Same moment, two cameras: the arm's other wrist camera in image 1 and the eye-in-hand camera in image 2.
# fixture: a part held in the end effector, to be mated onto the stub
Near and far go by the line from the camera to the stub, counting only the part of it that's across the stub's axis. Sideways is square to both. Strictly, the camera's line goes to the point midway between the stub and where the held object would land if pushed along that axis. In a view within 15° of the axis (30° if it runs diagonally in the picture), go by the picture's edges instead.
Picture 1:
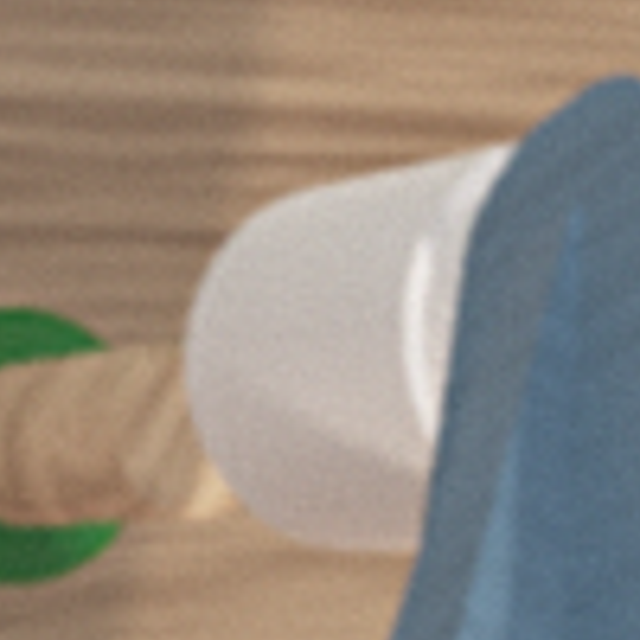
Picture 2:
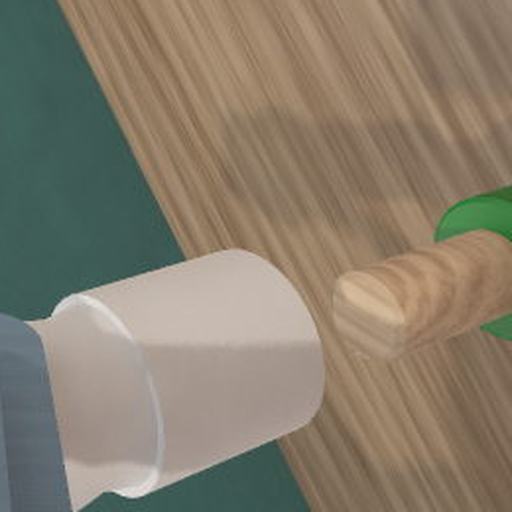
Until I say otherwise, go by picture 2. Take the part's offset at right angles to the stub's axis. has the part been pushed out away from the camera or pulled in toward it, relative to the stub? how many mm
pushed out away from the camera, 2 mm
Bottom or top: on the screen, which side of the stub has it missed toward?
top
